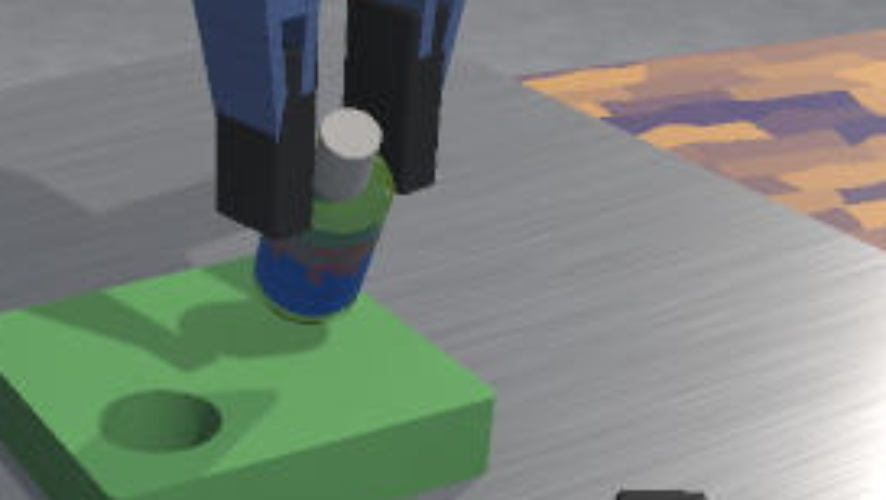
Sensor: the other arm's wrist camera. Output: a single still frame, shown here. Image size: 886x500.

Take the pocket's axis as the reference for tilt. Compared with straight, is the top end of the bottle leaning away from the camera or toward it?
Toward
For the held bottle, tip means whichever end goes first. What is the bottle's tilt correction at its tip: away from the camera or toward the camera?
The tip needs 31° toward the camera.
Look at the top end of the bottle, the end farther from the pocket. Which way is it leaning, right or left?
Right
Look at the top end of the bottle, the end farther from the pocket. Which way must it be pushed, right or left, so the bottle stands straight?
Left
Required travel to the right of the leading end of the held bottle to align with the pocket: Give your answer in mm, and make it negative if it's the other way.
-26.7
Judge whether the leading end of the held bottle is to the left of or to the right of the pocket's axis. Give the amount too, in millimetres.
Right, 26.7 mm
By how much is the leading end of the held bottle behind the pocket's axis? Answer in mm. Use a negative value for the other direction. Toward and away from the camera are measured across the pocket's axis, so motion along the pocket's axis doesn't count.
31.1
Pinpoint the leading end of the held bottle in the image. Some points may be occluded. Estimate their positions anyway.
[304, 283]
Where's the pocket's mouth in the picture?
[159, 420]
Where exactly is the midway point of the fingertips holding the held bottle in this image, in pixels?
[326, 198]
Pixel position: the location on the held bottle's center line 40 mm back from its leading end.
[344, 154]
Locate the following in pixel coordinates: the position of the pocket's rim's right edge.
[222, 421]
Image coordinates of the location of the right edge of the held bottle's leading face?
[347, 287]
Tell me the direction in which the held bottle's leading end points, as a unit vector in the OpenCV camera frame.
[-0.09, 0.40, 0.91]
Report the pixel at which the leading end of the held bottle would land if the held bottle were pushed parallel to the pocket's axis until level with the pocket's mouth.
[302, 341]
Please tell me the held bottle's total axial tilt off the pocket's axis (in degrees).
32 deg
